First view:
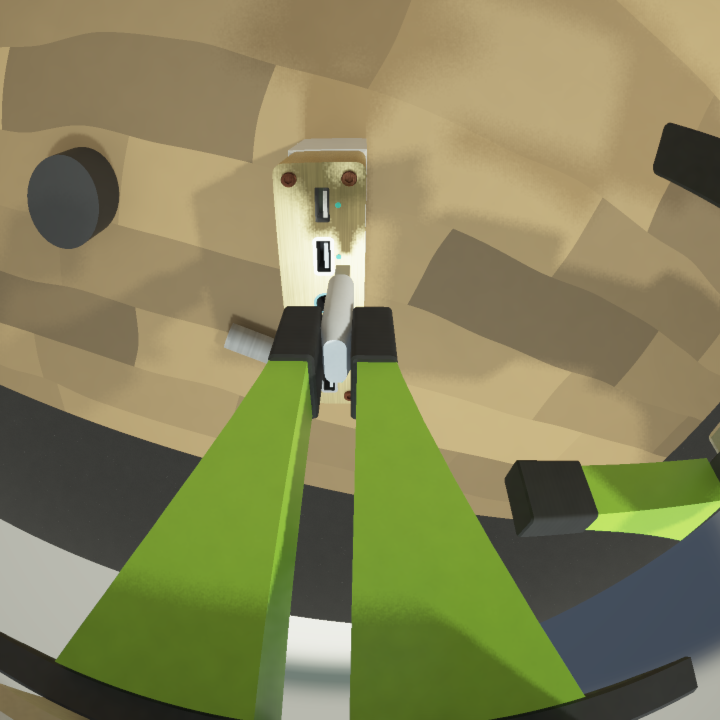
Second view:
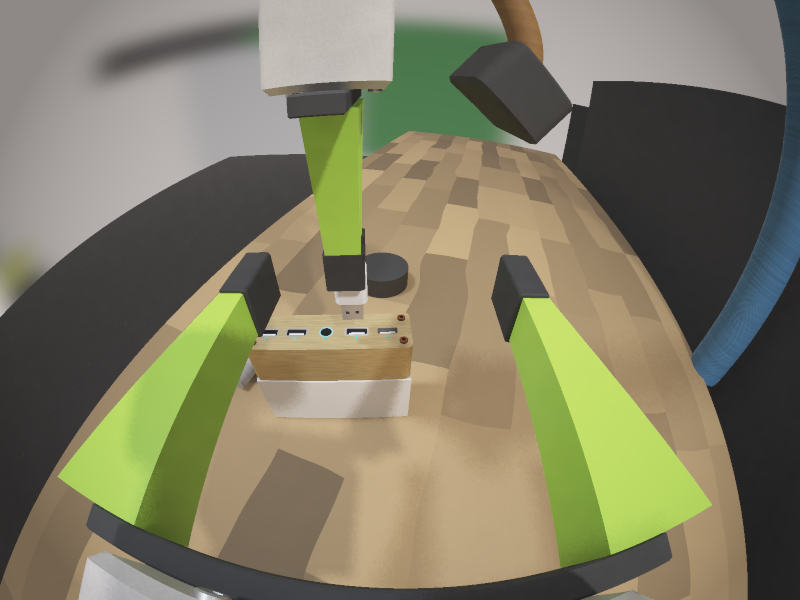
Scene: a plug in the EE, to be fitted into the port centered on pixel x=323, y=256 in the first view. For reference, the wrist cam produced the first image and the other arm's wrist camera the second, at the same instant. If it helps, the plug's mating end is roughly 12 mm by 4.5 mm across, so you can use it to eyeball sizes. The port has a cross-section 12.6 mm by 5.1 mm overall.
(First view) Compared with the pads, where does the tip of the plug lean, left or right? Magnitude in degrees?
0°
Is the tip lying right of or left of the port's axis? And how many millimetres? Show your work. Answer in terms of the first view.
Tip at (343, 282), port at (323, 256)
Gap along the axis ≈ 19.3 mm
Pushed straight in, it lands at (345, 258)
Its miss has a component of 21.9 px right
Scale that way ≈ 2.81 px/mm
Offset = 21.9 / 2.81 = 7.8 mm
So: 7.8 mm right
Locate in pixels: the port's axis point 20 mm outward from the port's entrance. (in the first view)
(318, 281)
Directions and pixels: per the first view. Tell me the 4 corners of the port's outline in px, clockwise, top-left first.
(315, 240), (330, 240), (331, 272), (317, 272)
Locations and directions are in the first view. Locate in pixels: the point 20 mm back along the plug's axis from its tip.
(339, 315)
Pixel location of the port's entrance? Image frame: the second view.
(356, 331)
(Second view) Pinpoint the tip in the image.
(353, 317)
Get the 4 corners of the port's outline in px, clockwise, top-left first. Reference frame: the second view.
(346, 328), (366, 328), (366, 334), (346, 334)
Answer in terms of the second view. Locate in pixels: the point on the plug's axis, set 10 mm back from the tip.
(352, 303)
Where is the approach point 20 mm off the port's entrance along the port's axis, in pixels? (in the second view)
(354, 307)
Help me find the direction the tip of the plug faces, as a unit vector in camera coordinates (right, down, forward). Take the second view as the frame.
[-0.03, 0.77, 0.64]
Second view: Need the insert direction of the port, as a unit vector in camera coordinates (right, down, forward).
[-0.03, 0.77, 0.64]
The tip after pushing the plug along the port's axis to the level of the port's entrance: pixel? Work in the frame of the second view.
(355, 340)
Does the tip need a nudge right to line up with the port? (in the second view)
yes
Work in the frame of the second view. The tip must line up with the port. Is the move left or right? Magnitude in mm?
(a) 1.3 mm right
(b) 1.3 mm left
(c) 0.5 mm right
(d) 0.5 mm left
a
